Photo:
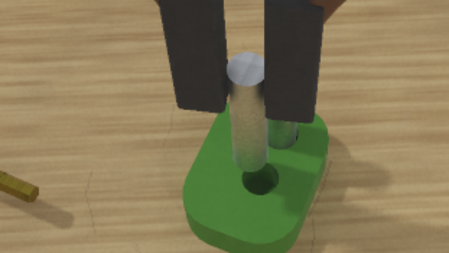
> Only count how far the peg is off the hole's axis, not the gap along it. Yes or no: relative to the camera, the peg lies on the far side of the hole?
Yes

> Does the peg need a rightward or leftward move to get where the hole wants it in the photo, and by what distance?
Rightward, 2.3 mm

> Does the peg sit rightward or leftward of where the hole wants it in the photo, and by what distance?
Leftward, 2.3 mm

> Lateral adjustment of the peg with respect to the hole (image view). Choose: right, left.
Right
